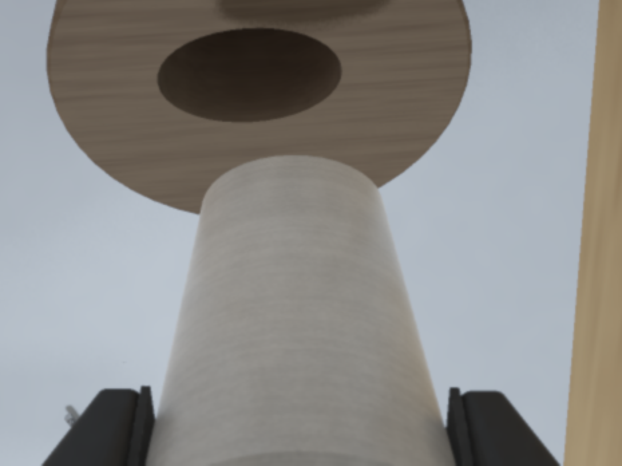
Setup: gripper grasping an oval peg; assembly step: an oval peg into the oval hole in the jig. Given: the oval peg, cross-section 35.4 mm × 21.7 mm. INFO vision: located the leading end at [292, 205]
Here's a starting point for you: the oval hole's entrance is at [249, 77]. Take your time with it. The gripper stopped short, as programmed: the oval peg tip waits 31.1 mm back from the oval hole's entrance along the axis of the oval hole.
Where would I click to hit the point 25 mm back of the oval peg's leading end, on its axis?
[293, 262]

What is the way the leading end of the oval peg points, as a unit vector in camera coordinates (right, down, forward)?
[0.04, -0.24, 0.97]

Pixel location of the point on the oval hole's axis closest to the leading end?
[254, 180]

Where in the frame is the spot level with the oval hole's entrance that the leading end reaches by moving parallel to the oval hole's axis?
[282, 101]

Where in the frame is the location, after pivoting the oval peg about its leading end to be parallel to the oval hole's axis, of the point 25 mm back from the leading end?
[301, 311]

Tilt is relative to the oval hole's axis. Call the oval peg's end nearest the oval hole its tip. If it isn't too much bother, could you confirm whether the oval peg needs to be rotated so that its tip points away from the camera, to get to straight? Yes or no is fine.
No

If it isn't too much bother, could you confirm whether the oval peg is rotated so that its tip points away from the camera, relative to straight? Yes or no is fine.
Yes

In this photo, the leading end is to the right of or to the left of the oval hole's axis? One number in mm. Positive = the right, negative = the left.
6.9

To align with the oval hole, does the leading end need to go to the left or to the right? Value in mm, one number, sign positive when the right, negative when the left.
-6.9

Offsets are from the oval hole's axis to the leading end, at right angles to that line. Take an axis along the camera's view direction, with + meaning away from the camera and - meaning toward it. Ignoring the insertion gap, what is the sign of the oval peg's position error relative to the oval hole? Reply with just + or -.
+

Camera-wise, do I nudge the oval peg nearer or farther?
nearer

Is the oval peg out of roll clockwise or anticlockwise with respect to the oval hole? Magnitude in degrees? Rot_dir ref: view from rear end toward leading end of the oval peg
1° clockwise

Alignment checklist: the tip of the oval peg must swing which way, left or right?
left

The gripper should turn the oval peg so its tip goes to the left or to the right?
So the tip goes to the left.
